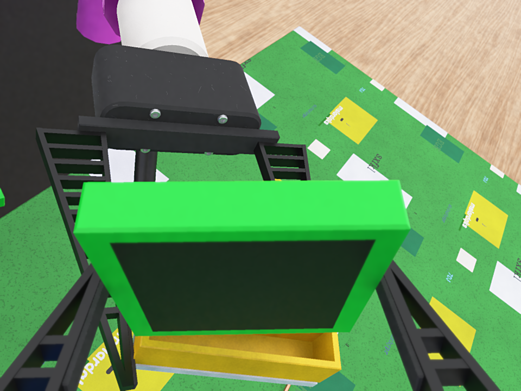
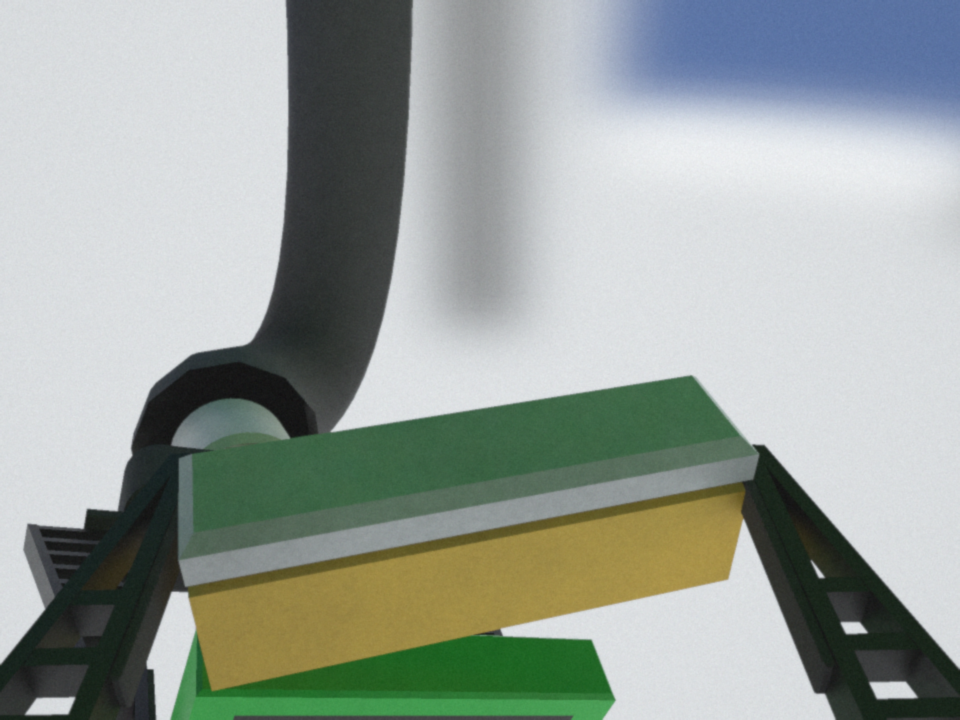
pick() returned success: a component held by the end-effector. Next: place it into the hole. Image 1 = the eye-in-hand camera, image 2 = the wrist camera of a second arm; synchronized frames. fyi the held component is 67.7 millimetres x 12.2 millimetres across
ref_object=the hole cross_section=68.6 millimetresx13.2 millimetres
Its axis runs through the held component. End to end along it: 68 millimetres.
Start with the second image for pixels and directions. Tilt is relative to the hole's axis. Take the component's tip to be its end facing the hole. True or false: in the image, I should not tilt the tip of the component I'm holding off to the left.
False
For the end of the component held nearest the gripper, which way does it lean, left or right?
left
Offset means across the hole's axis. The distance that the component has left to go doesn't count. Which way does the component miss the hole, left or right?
left
